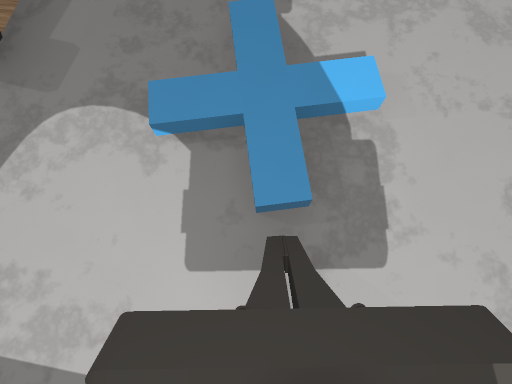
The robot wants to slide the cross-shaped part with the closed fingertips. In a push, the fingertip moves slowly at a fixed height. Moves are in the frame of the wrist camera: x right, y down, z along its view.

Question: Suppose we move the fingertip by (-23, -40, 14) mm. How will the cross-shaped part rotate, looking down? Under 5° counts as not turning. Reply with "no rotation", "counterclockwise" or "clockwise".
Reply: clockwise

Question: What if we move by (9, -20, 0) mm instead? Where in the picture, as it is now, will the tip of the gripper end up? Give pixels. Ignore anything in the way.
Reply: (298, 206)

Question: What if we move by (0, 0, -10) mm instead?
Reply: (283, 247)
